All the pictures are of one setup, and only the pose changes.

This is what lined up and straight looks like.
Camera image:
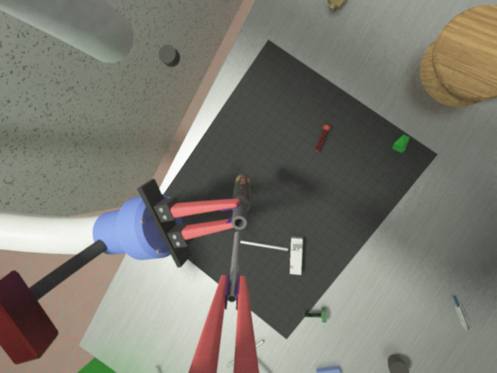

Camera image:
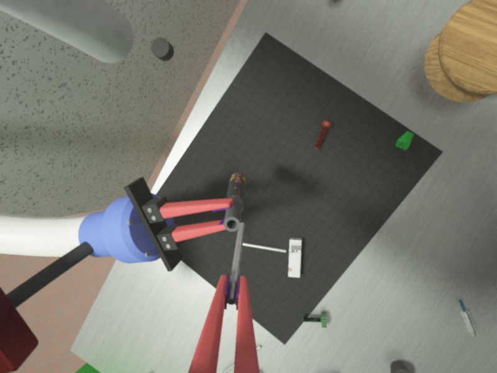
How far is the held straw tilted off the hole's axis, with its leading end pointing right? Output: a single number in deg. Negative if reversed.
2
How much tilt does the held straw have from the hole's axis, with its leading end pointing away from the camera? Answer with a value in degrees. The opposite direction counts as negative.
-8
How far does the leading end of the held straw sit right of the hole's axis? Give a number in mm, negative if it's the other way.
8

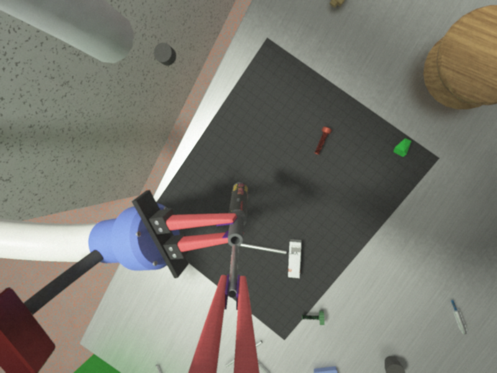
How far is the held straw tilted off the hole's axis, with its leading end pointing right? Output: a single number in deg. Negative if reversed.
-1
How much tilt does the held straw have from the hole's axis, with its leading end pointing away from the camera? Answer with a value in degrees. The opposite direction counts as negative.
14
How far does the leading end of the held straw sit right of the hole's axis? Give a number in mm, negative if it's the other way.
1

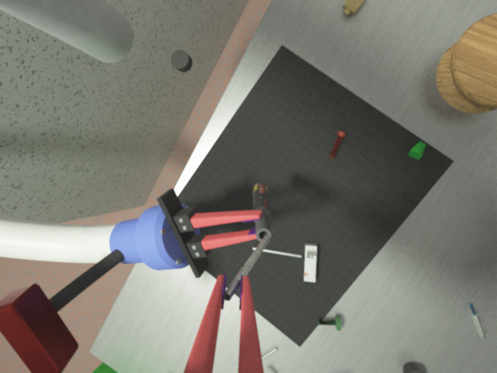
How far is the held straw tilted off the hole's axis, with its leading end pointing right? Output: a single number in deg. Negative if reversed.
20
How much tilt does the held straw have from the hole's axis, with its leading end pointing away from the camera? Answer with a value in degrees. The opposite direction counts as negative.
3
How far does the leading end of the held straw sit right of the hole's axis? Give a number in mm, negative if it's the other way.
3

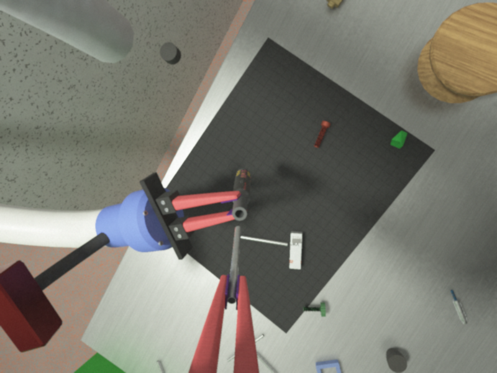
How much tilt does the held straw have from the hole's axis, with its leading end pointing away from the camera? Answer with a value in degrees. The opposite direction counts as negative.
-5
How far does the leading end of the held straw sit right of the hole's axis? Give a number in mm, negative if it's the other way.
0

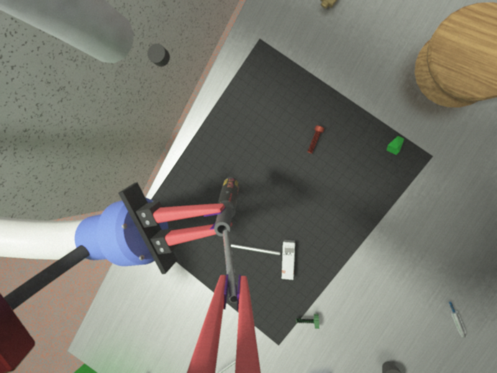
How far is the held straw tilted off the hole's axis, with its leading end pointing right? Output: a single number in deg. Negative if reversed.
-8
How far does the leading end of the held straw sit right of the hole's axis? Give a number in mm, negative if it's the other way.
3

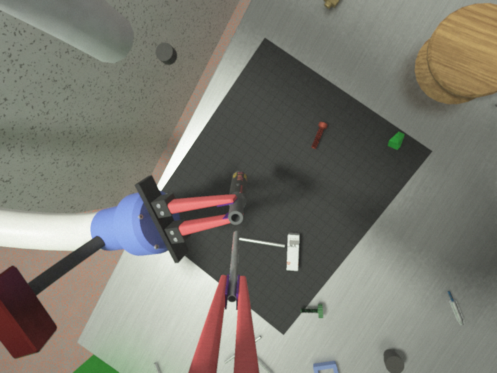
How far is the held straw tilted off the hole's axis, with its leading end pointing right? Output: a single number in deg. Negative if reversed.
0
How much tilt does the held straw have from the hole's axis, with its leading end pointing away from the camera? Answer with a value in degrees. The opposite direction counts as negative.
0
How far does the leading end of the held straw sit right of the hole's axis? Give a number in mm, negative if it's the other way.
2

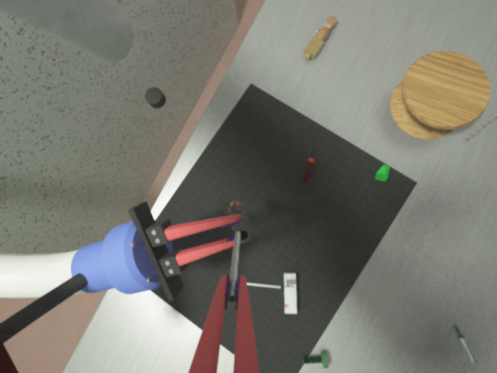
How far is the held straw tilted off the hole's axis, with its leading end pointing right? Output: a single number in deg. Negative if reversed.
8
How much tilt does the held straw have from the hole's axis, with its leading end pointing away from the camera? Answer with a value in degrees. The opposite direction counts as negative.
-10
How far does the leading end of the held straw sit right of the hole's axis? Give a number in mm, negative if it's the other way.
-4
